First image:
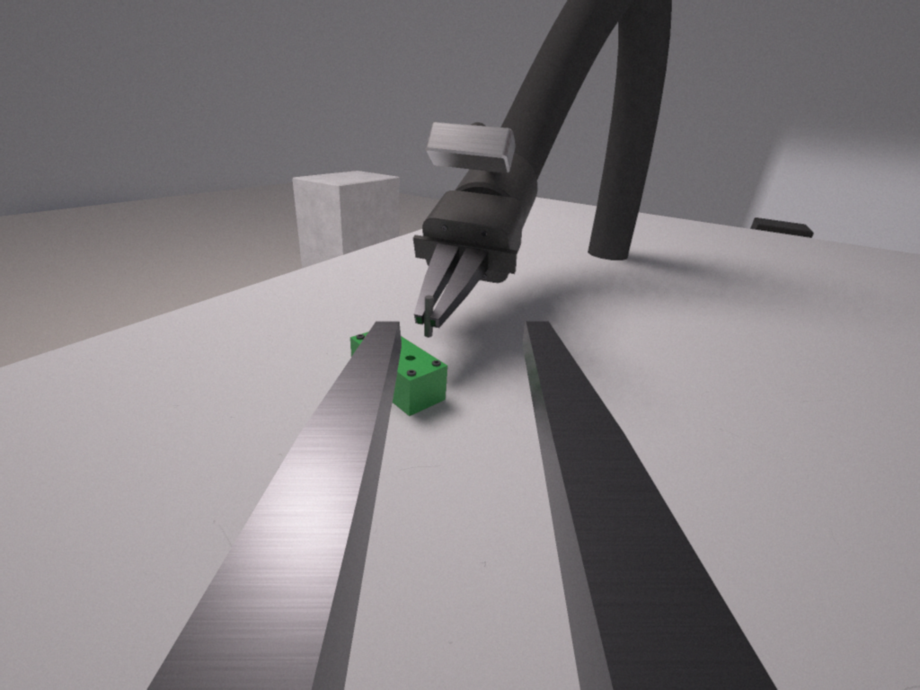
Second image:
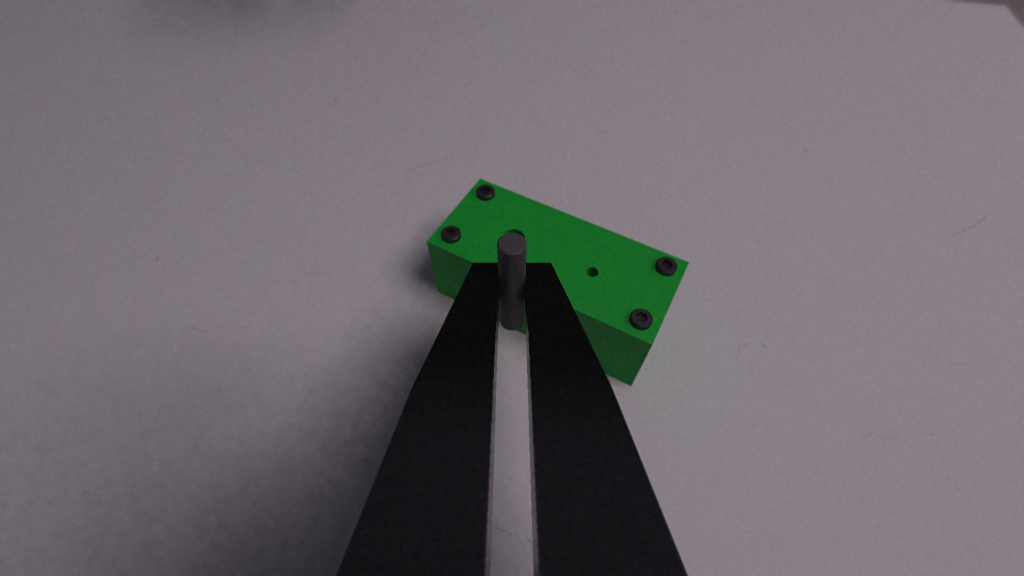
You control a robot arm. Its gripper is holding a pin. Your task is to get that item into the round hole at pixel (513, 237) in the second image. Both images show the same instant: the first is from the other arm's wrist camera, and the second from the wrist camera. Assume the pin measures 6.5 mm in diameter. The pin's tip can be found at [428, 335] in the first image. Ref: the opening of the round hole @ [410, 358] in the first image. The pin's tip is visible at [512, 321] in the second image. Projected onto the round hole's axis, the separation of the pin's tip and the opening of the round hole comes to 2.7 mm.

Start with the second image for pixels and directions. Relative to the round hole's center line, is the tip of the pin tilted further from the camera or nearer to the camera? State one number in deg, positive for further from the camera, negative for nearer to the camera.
-2
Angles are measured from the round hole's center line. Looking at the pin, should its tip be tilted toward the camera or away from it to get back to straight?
away
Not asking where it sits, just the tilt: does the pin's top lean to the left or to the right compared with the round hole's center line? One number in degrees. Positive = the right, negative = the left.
0
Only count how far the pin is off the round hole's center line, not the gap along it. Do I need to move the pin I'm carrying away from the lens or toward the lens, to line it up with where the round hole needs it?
I need to move it away from the lens.
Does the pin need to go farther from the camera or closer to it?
Farther from the camera, by 31.4 mm.
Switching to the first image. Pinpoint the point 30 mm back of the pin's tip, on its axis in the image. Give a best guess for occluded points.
[429, 298]
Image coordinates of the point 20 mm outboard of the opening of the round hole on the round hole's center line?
[410, 331]
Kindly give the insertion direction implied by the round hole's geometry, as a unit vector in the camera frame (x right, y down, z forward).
[-0.07, 0.88, 0.47]
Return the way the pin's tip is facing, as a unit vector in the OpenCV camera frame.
[-0.06, 0.86, 0.50]
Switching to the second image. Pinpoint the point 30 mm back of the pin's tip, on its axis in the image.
[511, 247]
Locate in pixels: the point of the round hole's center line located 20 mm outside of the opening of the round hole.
[513, 190]
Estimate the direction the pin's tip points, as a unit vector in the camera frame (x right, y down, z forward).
[0.00, 0.59, 0.80]
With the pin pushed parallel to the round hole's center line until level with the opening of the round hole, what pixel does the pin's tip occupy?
[512, 326]
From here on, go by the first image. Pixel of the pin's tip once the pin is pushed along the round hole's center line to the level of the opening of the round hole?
[428, 339]
